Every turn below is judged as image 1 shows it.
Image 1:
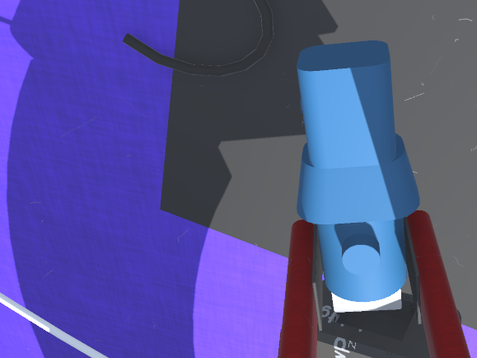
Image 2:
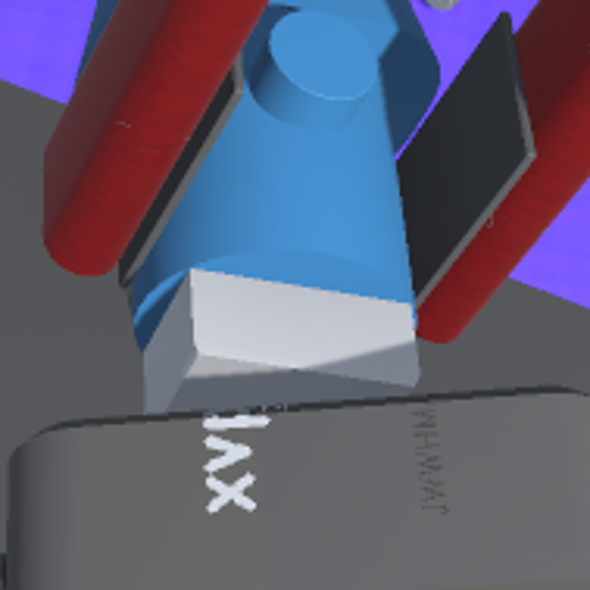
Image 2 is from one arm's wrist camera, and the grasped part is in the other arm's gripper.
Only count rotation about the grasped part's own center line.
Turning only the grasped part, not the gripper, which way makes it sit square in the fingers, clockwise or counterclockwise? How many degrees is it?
2.2° counterclockwise

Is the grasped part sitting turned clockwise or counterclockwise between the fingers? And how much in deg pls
2.2° clockwise

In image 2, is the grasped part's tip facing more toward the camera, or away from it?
Toward
